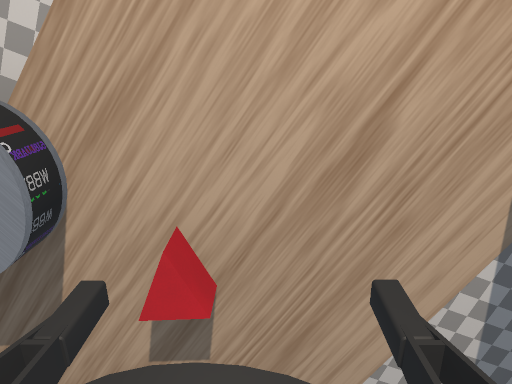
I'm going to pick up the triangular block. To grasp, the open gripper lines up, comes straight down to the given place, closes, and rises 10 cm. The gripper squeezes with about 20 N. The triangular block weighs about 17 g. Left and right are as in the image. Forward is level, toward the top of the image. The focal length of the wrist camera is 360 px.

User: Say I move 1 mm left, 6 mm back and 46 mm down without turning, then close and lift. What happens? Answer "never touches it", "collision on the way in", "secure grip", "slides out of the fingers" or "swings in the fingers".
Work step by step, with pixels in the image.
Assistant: Open fingertips: (146, 246) and (341, 245)
Their height above the table: 17 mm
Way in: clear.
The fingers overlap it by 11 mm from their tips.
They meet a corner or a slope.
That's too steep for friction to hold.
Answer: slides out of the fingers
